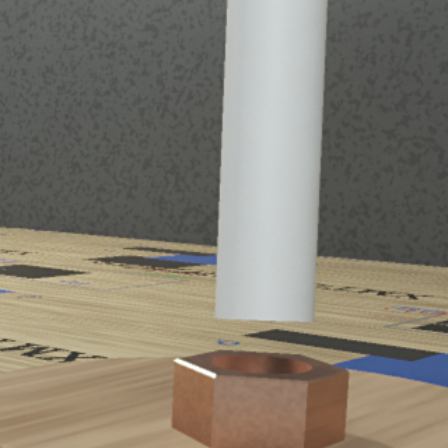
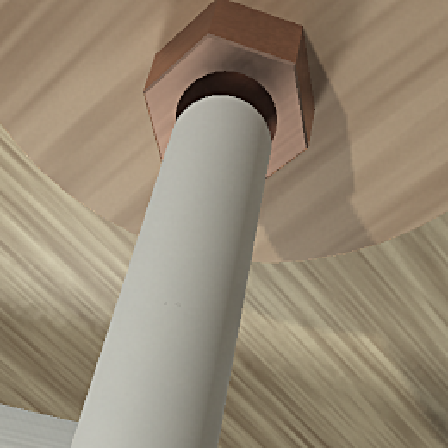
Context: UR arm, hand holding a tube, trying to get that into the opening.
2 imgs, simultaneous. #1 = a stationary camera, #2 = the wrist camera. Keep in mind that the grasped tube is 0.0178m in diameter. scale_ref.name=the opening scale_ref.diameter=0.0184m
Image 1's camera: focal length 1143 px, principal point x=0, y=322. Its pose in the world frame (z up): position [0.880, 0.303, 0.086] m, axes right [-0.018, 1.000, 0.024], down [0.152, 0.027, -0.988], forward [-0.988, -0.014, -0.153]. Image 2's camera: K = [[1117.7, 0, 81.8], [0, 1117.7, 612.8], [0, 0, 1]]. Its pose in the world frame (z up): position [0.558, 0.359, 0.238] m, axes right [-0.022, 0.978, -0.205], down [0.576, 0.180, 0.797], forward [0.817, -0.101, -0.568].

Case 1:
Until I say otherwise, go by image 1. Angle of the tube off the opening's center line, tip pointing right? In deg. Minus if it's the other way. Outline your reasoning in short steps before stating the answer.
Tip at x=263, y=319
50 mm back along its center line: x=275, y=46
If it were straight, that would be at x=280, y=40
The difference has a component of 5.3 px left
At about 5.71 px/mm, that's 5.3 / 5.71 = 0.9 mm
Its tail end leans asin(0.9 / 50) = 1° that way, so its tip points right
Answer: 1
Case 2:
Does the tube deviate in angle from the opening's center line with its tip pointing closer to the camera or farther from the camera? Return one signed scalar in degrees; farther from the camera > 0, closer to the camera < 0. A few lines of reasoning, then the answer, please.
If it were straight, the tube would be seen about 82° from end-on
It's seen about 89° from end-on
Its tail end leans 89 - 82 = 7° farther from the camera, so its tip points closer to the camera
Answer: -7
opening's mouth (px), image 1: x=260, y=364
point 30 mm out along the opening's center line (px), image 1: x=270, y=201
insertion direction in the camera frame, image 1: [-0.02, 0.99, 0.15]
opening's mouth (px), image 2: x=225, y=121
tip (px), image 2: x=220, y=146
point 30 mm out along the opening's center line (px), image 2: x=201, y=220
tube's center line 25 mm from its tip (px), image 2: x=203, y=215
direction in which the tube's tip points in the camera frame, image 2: [0.19, -0.72, 0.67]
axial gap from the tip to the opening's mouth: 8.3 mm
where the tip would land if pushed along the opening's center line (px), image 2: x=226, y=121
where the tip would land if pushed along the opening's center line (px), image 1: x=261, y=364
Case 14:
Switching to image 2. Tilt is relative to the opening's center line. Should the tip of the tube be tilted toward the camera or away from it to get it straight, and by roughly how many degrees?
Toward the camera, 7°
